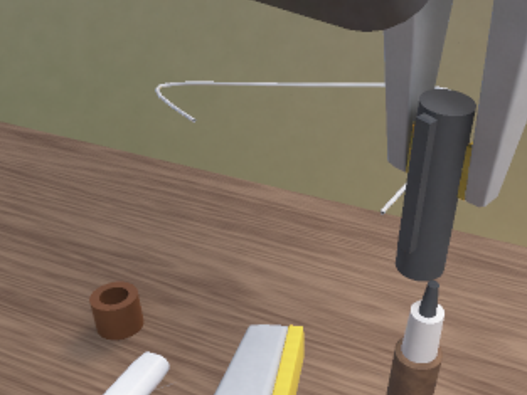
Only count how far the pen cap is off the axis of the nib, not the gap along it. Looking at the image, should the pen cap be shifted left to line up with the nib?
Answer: No

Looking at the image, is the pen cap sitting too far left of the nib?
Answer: Yes

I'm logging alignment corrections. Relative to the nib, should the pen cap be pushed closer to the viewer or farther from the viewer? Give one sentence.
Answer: It should be pushed closer to the viewer.

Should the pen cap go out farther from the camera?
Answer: No
